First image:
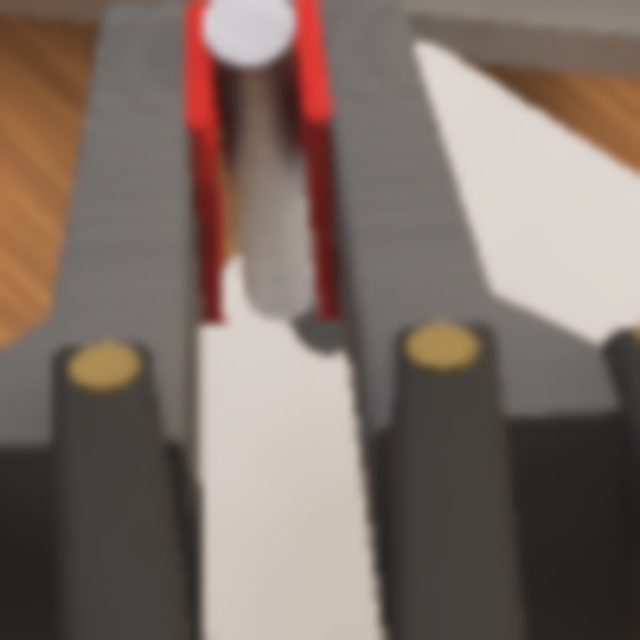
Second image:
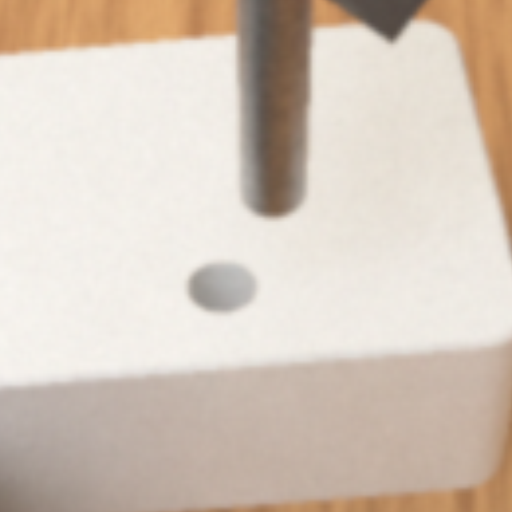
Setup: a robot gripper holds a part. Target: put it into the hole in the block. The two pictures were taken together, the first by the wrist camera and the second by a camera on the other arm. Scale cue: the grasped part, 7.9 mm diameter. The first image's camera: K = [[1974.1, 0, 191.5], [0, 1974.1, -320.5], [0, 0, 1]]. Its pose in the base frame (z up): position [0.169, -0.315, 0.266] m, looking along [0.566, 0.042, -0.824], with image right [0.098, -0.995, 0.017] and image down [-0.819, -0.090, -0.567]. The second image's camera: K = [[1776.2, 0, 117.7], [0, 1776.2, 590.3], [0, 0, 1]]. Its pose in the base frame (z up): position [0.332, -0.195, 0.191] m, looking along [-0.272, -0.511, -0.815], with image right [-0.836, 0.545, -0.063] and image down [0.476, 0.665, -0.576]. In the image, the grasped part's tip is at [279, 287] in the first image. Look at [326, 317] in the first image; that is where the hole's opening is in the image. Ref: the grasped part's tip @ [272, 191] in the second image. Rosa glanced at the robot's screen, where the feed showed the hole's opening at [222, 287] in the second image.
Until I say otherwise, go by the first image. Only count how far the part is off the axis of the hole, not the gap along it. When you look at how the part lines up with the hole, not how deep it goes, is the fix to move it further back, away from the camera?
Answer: Yes

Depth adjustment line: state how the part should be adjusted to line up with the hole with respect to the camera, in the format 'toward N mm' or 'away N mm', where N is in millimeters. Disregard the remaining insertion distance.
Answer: away 3.9 mm

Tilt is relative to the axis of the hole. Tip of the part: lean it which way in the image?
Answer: Left

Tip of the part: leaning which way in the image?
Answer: Right

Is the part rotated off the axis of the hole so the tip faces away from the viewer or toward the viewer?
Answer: Toward
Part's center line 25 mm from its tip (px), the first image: [267, 188]
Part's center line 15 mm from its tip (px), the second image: [273, 100]
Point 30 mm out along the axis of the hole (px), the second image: [218, 97]
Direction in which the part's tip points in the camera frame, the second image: [0.07, 0.46, 0.88]
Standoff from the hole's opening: 19.0 mm
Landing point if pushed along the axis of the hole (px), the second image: [271, 306]
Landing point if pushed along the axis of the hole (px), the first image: [270, 337]
